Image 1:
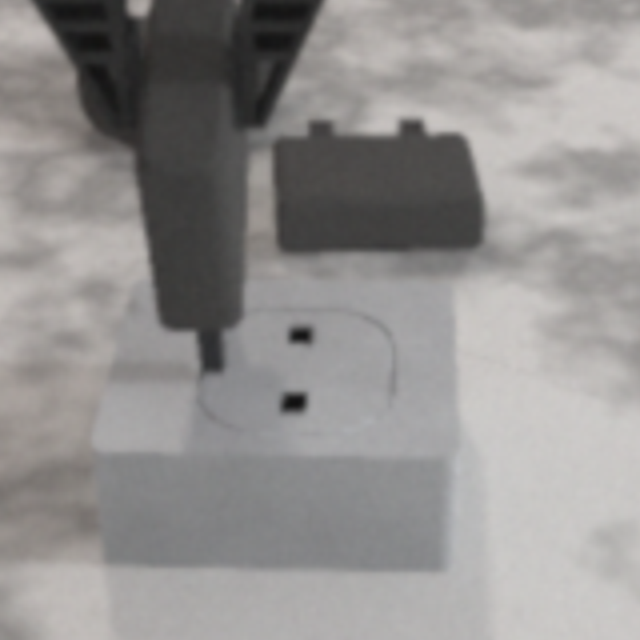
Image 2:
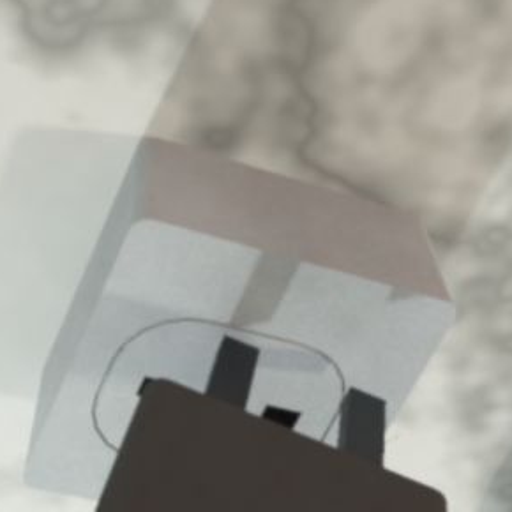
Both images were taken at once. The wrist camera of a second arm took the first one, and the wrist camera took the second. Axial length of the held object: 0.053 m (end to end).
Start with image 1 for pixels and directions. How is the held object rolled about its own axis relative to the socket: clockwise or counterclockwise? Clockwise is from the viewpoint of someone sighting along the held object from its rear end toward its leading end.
Counterclockwise

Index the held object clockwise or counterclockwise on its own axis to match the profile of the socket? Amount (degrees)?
Clockwise, 2.3°

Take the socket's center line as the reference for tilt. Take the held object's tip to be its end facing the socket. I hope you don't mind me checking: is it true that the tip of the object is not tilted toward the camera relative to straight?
Yes

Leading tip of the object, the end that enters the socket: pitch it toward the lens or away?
Toward the lens

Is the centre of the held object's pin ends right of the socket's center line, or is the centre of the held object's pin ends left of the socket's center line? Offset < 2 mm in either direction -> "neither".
Left

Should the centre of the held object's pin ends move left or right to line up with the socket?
Right

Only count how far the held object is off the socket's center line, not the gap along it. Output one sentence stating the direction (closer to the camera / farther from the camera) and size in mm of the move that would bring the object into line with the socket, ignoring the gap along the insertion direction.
Move it 9.4 mm closer to the camera.
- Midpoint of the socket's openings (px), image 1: (297, 367)
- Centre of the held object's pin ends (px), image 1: (216, 317)
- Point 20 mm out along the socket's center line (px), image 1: (295, 265)
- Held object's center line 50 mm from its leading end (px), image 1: (187, 84)
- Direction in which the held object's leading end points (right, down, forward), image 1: [0.01, 0.63, 0.77]
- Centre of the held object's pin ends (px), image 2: (301, 374)
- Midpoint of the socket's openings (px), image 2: (220, 404)
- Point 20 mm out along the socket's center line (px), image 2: (224, 510)
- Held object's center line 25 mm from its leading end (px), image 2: (280, 498)
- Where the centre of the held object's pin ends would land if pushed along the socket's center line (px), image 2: (297, 351)
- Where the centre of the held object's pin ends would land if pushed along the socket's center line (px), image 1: (217, 341)

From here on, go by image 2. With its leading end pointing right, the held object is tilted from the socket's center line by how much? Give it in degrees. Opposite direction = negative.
12.6

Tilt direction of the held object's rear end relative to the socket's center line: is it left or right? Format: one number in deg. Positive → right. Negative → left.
-12.6

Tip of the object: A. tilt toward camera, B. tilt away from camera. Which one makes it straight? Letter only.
A
